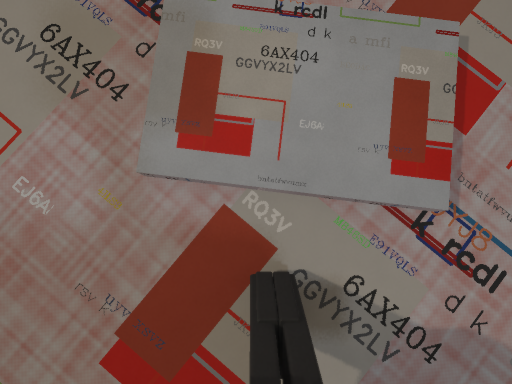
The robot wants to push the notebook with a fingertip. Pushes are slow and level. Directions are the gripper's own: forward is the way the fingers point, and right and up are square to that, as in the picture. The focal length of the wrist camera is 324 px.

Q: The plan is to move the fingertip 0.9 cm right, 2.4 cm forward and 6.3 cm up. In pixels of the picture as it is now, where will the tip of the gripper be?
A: (290, 150)

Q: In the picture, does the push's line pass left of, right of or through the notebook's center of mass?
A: Through it

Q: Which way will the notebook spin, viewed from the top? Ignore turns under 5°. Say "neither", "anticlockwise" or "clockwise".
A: neither

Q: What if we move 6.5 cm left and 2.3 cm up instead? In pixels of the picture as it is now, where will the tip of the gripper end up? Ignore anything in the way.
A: (123, 250)

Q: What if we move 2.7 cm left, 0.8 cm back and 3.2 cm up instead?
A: (207, 237)

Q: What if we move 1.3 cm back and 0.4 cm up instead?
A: (274, 305)
